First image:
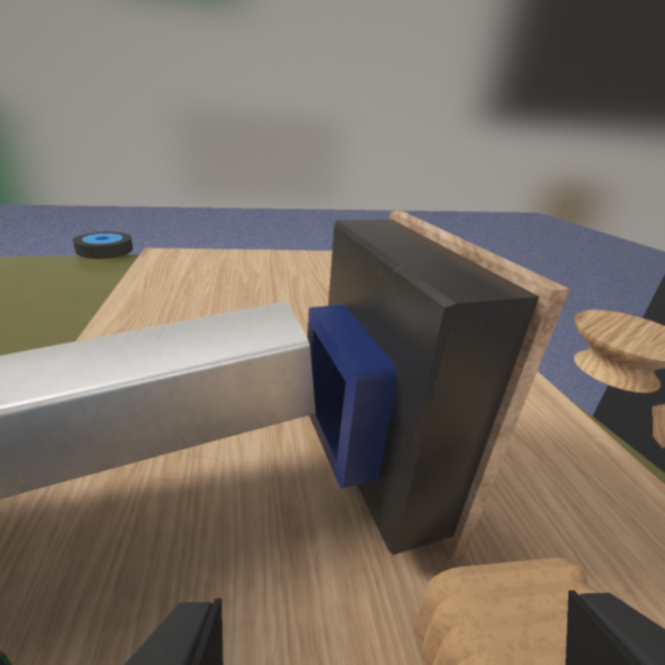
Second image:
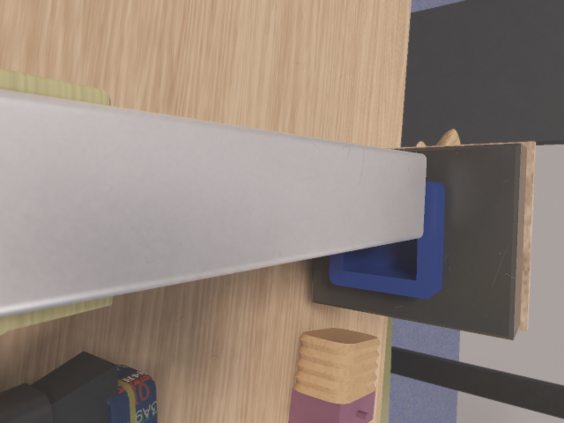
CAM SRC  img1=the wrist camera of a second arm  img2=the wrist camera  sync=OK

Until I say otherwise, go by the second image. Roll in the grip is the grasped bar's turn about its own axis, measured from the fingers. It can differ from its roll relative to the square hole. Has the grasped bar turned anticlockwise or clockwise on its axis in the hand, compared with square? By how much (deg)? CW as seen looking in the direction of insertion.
clockwise, 1°

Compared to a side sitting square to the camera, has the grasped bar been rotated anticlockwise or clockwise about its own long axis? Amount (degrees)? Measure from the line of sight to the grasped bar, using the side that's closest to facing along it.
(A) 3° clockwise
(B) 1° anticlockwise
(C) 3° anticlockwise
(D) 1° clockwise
A

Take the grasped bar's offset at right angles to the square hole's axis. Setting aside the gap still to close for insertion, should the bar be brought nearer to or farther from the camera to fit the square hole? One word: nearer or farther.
farther

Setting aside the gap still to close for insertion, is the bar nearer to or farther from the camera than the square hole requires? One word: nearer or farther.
nearer

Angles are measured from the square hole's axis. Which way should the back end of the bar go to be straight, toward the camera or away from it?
Toward the camera, by 7°.

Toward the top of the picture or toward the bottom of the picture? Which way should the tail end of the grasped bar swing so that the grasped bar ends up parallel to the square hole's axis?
down

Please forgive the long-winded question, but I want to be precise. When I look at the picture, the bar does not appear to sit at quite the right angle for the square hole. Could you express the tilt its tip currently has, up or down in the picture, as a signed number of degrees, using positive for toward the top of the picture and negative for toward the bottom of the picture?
-2°
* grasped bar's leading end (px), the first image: (300, 355)
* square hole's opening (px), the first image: (324, 392)
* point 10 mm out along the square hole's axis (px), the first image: (294, 397)
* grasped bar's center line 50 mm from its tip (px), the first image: (146, 391)
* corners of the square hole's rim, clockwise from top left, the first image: (313, 329), (345, 381), (336, 462), (308, 401)
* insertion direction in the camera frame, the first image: [0.94, -0.10, 0.32]
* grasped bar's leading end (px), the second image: (386, 194)
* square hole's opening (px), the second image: (378, 237)
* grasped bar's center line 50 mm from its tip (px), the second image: (300, 195)
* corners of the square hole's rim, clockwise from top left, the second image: (344, 197), (418, 199), (416, 280), (342, 270)
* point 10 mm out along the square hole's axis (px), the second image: (368, 239)
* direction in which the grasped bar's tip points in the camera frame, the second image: [0.67, -0.03, 0.74]
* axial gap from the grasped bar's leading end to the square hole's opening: 3.7 mm
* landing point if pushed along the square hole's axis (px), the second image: (389, 194)
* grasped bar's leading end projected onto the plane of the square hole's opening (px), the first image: (310, 354)

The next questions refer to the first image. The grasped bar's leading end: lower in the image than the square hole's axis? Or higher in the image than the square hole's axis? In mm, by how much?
higher, 13.2 mm

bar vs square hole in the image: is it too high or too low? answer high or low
high

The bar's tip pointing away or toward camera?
toward

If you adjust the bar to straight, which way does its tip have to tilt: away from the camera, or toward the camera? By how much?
Away from the camera, 5 degrees
